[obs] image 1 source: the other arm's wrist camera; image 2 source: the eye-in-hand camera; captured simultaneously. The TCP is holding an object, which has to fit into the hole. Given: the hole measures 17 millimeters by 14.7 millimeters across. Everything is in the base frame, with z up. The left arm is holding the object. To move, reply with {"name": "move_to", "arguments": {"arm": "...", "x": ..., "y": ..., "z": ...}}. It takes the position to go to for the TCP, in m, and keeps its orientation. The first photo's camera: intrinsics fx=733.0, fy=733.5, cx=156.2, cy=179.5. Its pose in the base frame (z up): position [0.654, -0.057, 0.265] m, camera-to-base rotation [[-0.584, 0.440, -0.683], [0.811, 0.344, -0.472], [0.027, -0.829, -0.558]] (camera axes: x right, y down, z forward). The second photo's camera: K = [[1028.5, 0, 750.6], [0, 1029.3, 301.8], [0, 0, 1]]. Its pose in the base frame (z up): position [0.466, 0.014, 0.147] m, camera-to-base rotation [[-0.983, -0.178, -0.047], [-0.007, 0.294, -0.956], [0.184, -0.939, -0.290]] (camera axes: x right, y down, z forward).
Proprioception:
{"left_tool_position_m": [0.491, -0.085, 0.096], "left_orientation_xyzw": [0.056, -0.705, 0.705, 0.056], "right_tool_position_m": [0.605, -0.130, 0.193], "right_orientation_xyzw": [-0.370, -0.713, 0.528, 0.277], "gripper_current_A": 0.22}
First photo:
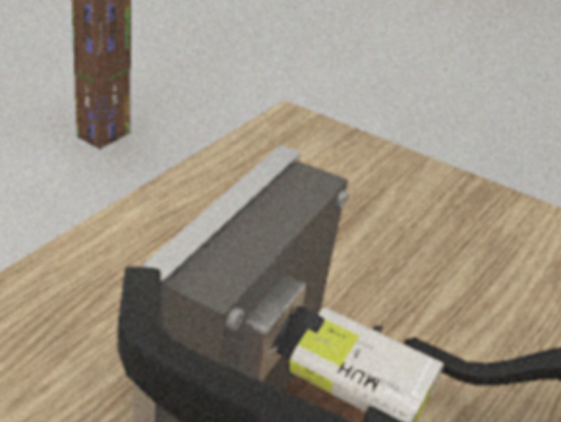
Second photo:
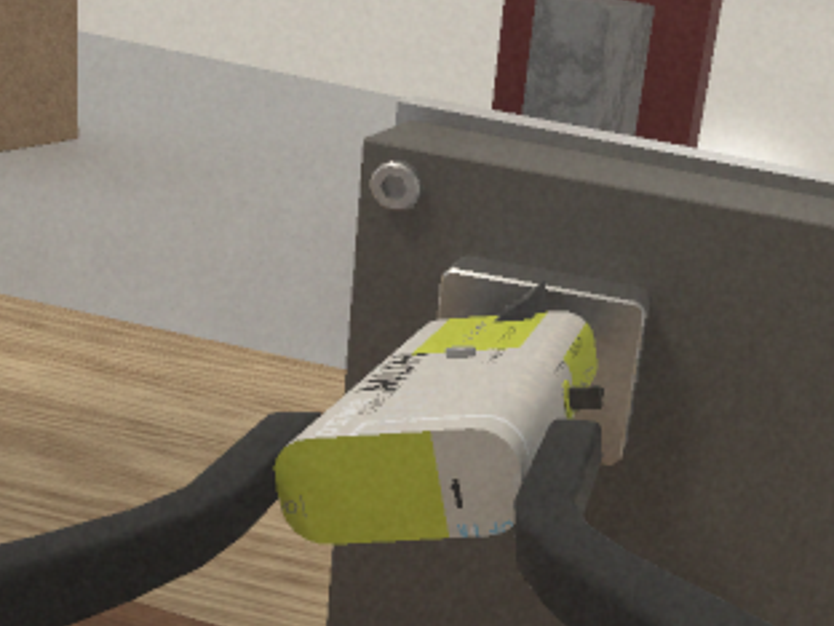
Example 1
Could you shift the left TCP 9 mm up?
{"name": "move_to", "arguments": {"arm": "left", "x": 0.491, "y": -0.085, "z": 0.105}}
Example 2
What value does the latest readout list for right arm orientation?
[-0.370, -0.713, 0.528, 0.277]
